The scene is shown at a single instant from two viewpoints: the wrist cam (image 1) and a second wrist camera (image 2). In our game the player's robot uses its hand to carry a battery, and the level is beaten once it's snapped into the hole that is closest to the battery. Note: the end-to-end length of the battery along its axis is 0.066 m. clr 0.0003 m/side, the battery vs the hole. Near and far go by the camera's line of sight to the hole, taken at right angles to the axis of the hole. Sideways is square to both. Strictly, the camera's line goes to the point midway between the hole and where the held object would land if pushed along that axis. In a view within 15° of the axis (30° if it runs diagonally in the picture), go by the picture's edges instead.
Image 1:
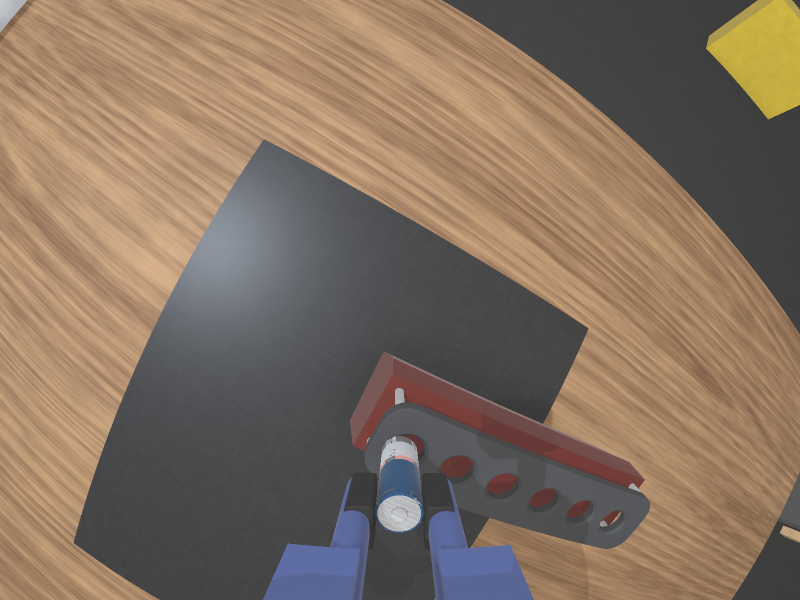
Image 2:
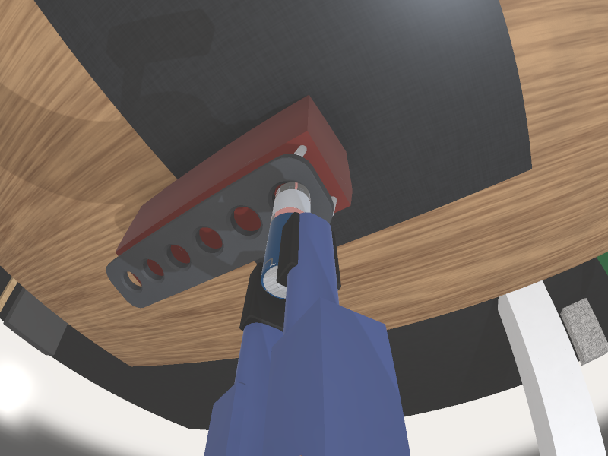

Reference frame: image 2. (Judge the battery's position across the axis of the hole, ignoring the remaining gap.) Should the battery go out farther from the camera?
Yes
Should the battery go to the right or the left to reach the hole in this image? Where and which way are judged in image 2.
The left
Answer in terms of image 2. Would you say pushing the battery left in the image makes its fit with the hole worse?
No
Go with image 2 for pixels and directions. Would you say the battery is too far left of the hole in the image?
No
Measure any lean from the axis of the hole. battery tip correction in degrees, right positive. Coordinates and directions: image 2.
11
